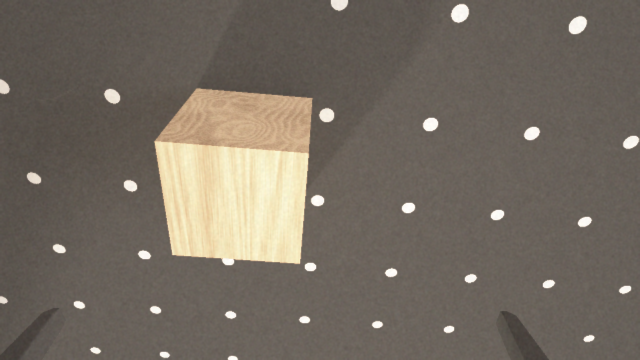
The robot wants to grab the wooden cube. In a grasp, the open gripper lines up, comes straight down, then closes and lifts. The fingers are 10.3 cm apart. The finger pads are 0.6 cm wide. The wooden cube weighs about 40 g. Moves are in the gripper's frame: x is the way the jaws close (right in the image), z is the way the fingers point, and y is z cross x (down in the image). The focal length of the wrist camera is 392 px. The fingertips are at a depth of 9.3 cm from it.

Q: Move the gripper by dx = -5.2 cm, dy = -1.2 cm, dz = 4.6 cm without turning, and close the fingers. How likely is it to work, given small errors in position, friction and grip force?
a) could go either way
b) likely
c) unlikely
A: c

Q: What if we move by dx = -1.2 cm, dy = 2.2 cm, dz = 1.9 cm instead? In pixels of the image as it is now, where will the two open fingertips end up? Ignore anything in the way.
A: (83, 311) and (417, 313)

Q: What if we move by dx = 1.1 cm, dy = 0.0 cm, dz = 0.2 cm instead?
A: (114, 306) and (540, 309)
